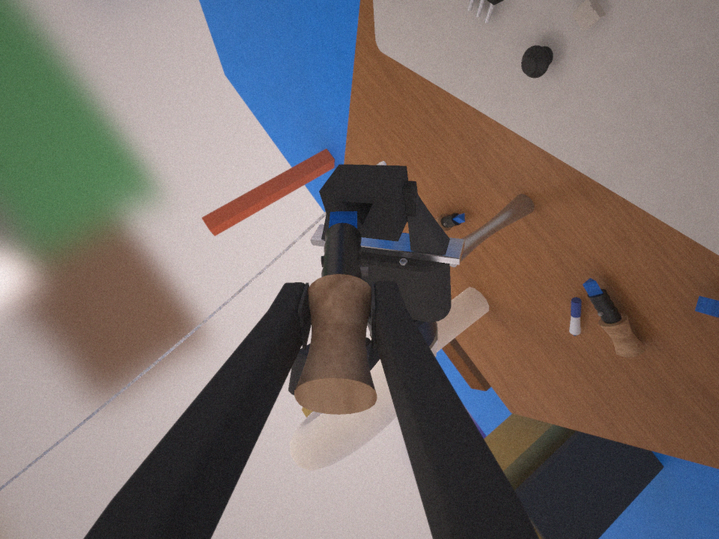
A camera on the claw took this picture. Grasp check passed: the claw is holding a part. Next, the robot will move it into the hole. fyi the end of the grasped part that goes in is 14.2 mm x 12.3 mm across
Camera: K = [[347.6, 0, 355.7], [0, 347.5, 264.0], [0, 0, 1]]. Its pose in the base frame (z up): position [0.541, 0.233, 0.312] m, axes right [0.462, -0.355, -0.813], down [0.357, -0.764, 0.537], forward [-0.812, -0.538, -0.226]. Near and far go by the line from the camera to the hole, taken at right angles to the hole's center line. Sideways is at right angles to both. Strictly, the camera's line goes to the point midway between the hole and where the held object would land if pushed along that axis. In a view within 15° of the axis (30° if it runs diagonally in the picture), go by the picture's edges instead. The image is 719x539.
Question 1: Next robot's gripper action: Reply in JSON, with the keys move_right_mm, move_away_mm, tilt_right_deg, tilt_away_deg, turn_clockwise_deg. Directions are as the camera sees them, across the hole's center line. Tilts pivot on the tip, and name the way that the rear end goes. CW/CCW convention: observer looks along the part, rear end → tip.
{"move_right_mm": 4.6, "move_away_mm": -7.4, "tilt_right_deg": -18, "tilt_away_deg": 12, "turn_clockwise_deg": -10}
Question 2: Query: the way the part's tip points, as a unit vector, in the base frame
[-0.81, 0.19, -0.55]
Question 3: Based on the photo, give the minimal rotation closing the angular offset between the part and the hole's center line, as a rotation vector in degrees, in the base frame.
[-6, -21, 2]
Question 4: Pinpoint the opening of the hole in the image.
[358, 210]
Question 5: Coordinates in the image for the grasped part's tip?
[344, 217]
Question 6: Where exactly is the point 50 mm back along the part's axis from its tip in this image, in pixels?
[340, 291]
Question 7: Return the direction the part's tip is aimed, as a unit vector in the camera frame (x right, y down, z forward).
[0.01, -0.73, 0.69]
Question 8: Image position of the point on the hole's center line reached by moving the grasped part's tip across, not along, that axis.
[356, 213]
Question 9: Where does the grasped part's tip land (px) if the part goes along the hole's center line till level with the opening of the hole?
[346, 214]
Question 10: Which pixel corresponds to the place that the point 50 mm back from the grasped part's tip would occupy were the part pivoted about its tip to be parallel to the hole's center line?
[300, 288]
